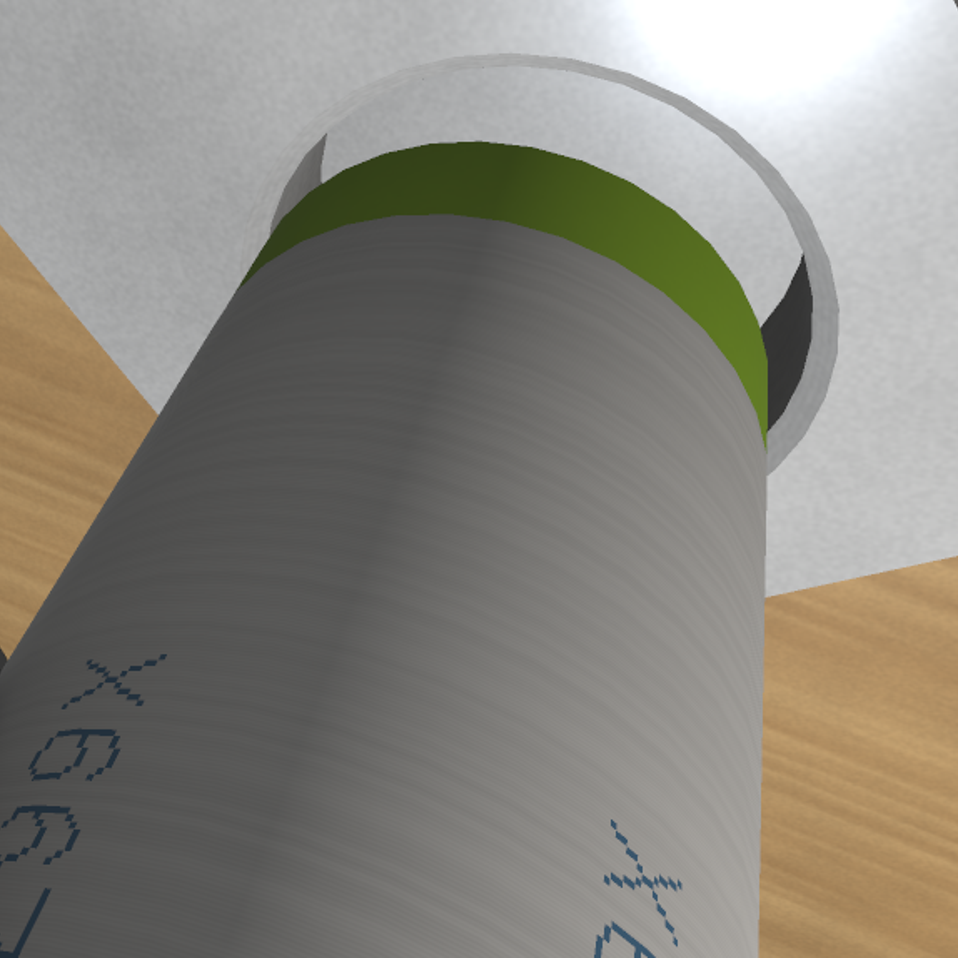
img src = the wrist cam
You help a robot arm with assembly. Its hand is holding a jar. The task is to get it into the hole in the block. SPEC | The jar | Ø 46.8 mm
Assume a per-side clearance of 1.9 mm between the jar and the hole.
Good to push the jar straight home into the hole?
Yes. It's lined up and straight, so slide it straight in.
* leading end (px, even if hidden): (492, 361)
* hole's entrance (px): (516, 327)
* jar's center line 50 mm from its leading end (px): (344, 845)
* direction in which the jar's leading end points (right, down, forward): [0.33, -0.56, 0.76]
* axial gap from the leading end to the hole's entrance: 0.44 cm
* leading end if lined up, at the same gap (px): (508, 355)
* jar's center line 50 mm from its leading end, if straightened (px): (344, 847)
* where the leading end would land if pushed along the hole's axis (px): (500, 333)
